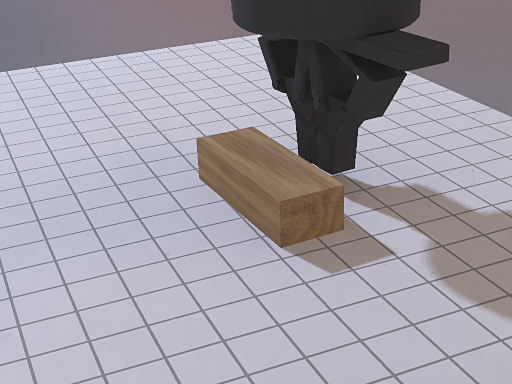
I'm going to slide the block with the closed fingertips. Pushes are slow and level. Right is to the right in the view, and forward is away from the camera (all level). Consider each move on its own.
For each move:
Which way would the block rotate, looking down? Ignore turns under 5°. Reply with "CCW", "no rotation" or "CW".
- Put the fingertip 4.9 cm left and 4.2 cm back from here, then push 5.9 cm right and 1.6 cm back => CCW
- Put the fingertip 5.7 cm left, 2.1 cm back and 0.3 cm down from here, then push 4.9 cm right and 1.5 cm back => CCW
